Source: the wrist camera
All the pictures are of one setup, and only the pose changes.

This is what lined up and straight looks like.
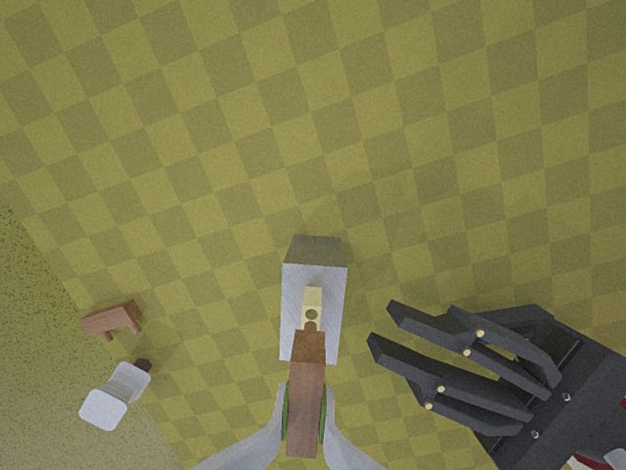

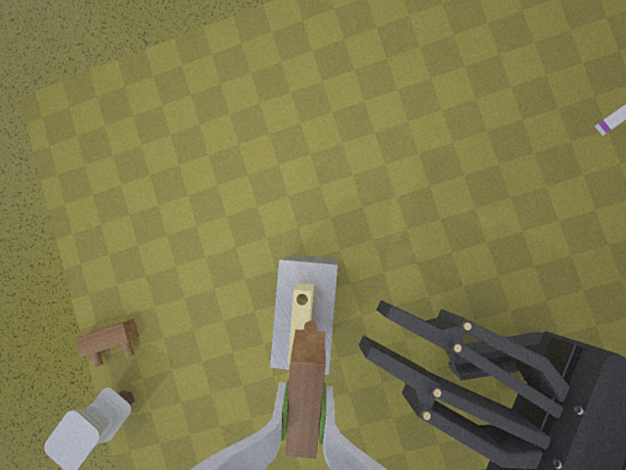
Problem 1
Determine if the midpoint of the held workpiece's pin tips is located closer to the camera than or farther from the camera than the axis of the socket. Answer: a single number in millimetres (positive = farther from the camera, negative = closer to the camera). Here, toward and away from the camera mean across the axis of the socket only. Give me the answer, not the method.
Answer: 7
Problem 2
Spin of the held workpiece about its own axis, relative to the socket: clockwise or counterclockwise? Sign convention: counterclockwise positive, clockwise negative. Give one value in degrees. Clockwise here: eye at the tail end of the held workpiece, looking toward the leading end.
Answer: 0.0
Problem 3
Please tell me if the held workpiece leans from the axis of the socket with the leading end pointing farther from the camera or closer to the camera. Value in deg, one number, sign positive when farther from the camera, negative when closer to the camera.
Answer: -16.5
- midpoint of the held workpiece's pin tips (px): (308, 352)
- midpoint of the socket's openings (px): (299, 327)
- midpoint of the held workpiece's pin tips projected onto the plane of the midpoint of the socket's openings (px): (310, 342)

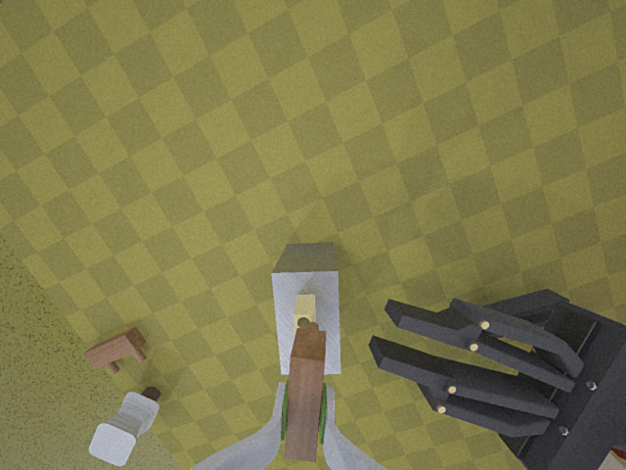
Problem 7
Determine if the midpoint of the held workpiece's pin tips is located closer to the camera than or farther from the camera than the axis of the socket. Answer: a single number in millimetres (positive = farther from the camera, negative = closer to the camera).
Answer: 0
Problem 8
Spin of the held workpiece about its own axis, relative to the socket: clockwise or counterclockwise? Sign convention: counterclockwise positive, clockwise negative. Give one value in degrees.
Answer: -6.8
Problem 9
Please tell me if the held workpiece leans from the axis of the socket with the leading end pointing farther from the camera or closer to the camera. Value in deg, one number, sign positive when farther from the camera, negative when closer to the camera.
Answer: 0.8
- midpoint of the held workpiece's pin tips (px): (310, 354)
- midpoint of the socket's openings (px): (305, 350)
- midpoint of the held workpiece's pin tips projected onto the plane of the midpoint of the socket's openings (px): (310, 350)

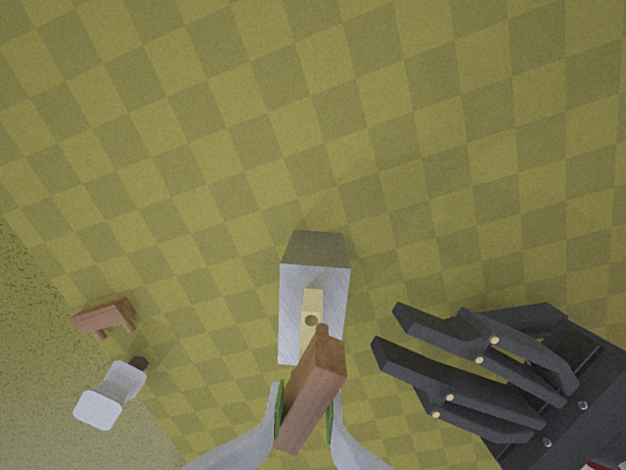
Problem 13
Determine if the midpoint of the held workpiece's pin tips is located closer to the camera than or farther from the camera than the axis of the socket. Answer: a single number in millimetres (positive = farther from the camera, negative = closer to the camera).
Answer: 3
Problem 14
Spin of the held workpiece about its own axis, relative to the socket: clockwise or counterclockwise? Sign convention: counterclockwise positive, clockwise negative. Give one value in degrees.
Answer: -20.1
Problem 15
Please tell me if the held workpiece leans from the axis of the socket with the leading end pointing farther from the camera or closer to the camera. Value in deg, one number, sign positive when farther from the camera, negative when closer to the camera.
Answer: 0.0
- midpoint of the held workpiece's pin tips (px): (309, 351)
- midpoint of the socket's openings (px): (309, 347)
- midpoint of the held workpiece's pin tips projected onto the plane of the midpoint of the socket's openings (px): (309, 350)
